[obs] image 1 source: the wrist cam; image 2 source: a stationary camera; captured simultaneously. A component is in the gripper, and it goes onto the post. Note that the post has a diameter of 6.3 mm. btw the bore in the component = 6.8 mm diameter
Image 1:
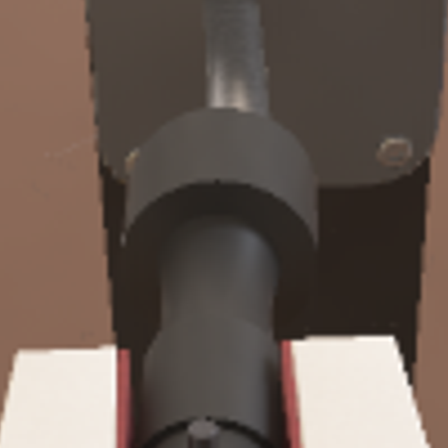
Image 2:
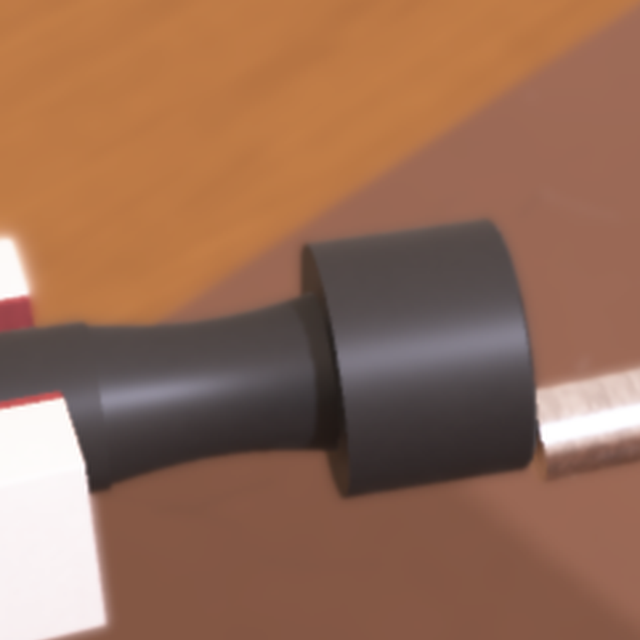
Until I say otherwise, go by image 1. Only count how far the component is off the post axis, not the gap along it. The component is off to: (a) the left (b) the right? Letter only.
a
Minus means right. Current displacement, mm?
2.2 mm
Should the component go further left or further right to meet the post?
right
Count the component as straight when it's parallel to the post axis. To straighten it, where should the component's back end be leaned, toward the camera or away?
It should be leaned away from the camera.
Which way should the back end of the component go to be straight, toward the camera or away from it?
Away from the camera, by 2°.
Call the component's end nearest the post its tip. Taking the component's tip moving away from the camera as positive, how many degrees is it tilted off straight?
2°
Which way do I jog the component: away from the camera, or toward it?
away
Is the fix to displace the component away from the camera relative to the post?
Yes
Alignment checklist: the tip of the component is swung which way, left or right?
right
